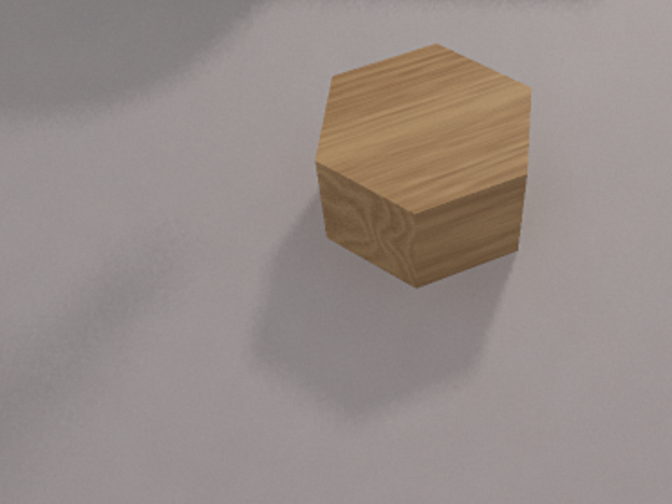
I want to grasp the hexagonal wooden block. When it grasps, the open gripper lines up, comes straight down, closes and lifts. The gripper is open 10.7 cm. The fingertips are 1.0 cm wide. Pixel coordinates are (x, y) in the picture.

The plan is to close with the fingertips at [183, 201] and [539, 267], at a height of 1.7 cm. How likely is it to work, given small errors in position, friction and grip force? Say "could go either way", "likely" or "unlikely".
unlikely
